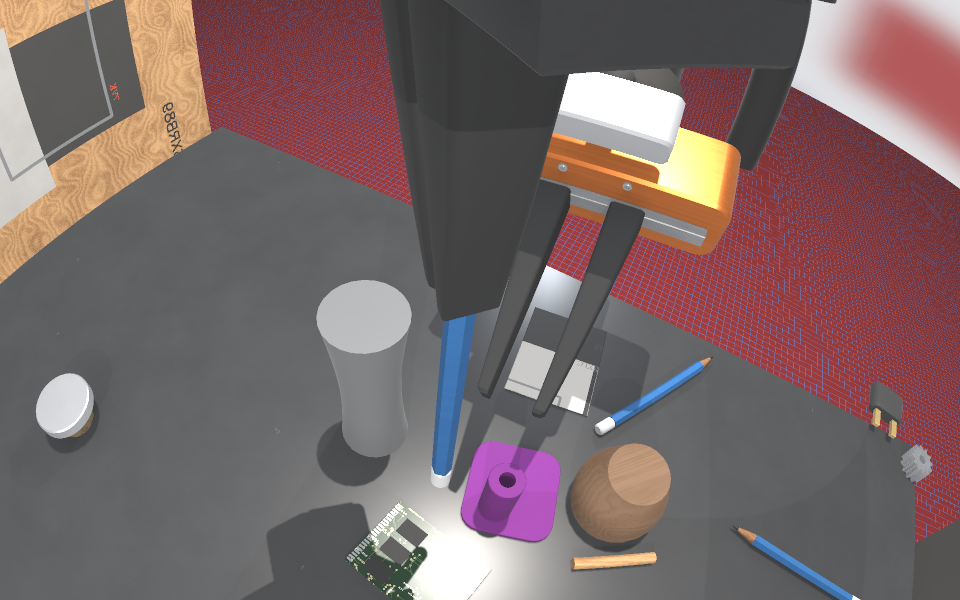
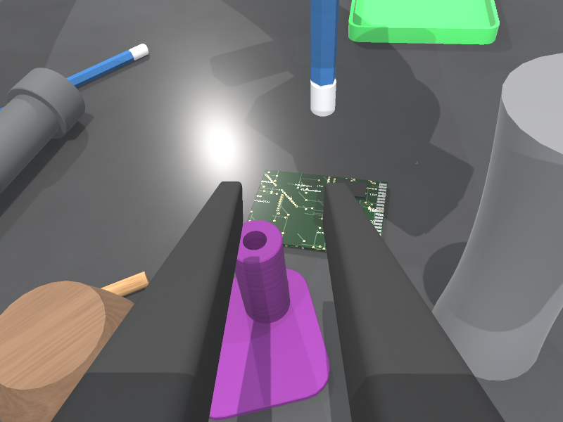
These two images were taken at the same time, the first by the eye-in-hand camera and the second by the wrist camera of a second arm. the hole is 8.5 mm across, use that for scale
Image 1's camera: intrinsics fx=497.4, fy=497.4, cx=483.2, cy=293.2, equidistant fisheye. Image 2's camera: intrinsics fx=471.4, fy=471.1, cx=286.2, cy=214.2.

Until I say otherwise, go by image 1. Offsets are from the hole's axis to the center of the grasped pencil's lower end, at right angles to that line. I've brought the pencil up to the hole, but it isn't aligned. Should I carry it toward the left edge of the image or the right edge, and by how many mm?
The right edge, 28.8 mm
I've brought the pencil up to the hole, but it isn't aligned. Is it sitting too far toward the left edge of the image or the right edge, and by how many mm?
The left edge, 28.8 mm
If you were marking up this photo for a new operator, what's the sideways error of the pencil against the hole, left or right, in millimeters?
Left, 28.8 mm
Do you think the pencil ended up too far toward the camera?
Yes
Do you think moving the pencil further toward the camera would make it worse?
Yes
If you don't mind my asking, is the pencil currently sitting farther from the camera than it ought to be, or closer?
closer
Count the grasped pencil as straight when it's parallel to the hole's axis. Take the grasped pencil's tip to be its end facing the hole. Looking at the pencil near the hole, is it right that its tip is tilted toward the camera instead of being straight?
Yes
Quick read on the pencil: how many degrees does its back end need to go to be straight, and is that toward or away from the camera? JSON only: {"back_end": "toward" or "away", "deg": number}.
{"back_end": "toward", "deg": 2.2}
